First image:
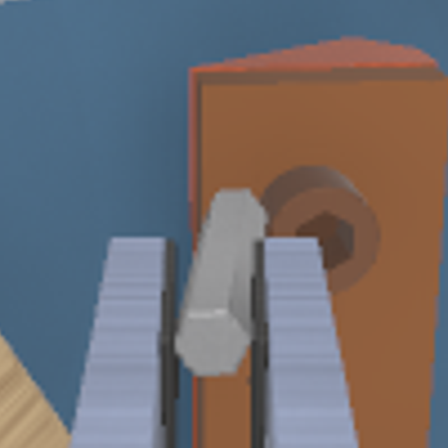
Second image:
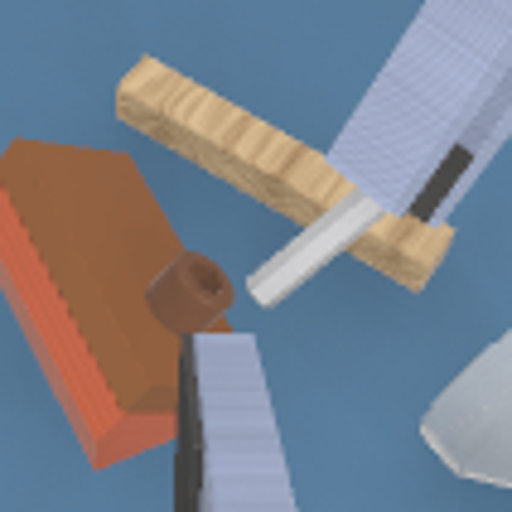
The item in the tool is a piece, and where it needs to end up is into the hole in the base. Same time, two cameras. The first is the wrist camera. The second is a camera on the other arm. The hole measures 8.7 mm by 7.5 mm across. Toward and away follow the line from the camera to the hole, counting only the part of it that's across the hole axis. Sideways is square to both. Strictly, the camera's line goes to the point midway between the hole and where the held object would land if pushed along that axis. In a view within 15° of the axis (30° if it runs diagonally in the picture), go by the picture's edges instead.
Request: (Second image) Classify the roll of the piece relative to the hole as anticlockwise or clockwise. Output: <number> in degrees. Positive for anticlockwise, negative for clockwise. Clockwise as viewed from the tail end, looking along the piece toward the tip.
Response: -23.5

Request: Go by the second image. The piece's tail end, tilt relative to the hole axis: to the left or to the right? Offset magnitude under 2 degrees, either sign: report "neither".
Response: right

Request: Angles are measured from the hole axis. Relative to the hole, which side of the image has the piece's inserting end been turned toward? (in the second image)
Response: Left

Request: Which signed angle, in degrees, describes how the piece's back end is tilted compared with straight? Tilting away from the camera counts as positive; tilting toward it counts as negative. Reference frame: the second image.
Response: +9.9°

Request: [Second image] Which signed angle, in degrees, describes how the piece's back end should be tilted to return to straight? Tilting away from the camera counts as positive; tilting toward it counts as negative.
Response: -9.9°

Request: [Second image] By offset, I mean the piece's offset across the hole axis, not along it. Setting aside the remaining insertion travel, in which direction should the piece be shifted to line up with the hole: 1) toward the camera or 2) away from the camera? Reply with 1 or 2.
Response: 1

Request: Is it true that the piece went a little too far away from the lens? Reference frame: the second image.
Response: Yes
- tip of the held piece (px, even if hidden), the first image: [235, 215]
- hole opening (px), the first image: [324, 243]
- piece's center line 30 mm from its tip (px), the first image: [218, 307]
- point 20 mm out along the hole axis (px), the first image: [360, 302]
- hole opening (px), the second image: [206, 278]
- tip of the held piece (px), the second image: [257, 295]
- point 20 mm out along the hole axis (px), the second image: [270, 211]
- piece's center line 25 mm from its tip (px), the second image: [352, 216]
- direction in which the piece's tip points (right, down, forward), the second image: [-0.69, 0.59, 0.43]
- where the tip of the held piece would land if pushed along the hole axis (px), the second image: [254, 297]
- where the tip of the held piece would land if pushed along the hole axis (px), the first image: [234, 213]
